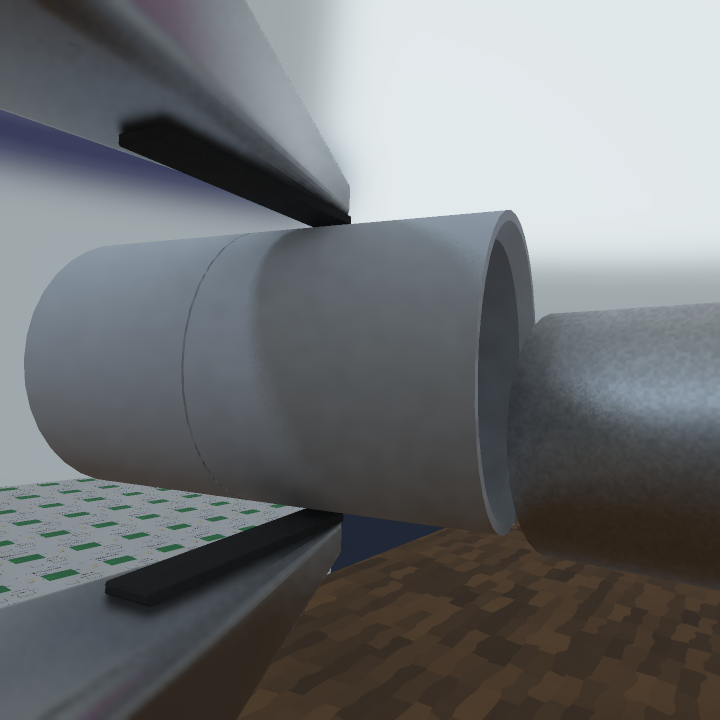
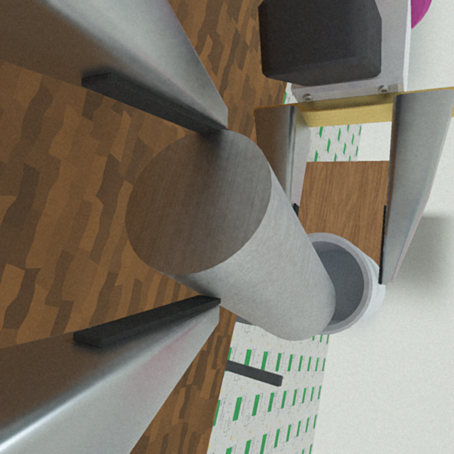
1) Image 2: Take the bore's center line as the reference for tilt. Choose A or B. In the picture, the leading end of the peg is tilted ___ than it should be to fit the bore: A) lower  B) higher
A

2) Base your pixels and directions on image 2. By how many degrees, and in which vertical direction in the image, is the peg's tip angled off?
14° down

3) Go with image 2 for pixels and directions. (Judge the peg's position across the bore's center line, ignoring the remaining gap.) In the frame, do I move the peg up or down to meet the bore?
up

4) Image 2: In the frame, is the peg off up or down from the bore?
down

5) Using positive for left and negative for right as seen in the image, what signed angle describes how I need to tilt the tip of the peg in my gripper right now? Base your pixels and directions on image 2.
-3°

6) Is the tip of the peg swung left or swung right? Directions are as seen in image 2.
It's swung left.

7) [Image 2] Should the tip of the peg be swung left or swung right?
It should be swung right.

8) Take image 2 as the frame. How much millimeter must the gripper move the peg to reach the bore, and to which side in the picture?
8.9 mm to the right
